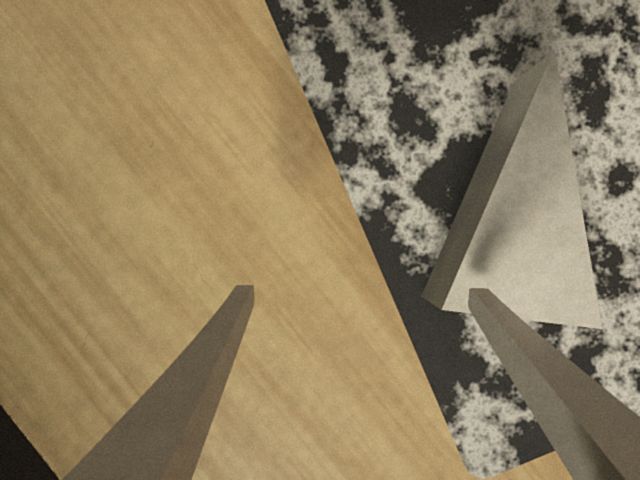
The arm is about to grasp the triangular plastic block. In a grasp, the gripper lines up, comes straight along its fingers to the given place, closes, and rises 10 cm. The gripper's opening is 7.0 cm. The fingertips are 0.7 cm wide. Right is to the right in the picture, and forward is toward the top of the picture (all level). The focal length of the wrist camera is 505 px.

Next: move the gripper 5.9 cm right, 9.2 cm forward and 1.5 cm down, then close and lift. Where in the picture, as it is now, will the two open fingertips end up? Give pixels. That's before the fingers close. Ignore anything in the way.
(425, 30) and (626, 31)

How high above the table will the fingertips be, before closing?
3.6 cm

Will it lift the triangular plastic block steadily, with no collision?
No

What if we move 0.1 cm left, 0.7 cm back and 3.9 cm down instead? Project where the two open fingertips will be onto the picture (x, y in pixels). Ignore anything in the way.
(265, 300) and (439, 303)
